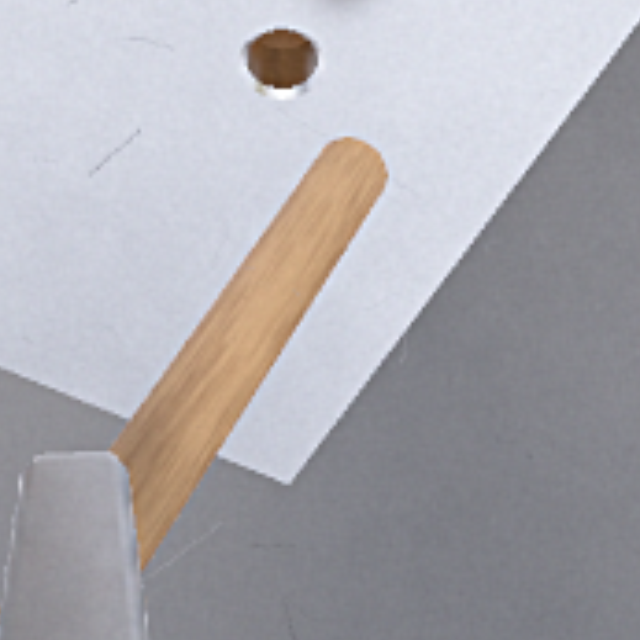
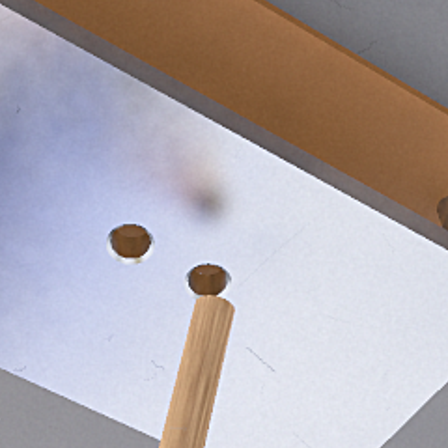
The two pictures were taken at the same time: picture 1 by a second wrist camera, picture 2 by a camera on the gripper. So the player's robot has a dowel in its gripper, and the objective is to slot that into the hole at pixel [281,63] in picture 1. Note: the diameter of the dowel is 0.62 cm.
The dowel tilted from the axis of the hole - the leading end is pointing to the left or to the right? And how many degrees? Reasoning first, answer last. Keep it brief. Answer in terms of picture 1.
Leading end at [352, 170]
30 mm back along its center line: [231, 350]
If it were straight, that would be at [359, 427]
The difference has a component of 127.4 px to the left
At about 13.76 px/mm, that's 127.4 / 13.76 = 9.3 mm
Its tail end leans asin(9.3 / 30) = 18° that way, so its leading end points to the right
So: Right, 18°

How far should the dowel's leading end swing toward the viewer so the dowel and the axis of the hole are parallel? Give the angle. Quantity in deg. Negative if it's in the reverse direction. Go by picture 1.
+11

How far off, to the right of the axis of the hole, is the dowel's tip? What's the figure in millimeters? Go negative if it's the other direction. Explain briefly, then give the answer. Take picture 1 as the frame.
Leading end at [352, 170], hole at [281, 63]
Gap along the axis ≈ 14.8 mm
Pushed straight in, it lands at [349, 68]
Its miss has a component of 67.8 px to the right
Scale that way ≈ 11.12 px/mm
Offset = 67.8 / 11.12 = 6.1 mm
So: +6.1
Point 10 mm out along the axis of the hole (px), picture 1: [280, 131]
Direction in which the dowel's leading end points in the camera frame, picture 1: [0.40, -0.33, 0.86]
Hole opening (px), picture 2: [207, 283]
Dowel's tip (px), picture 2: [214, 307]
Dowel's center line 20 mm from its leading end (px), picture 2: [188, 420]
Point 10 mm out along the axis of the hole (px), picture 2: [208, 320]
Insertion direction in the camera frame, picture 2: [0.05, -0.62, 0.78]
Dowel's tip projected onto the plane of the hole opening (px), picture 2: [213, 252]
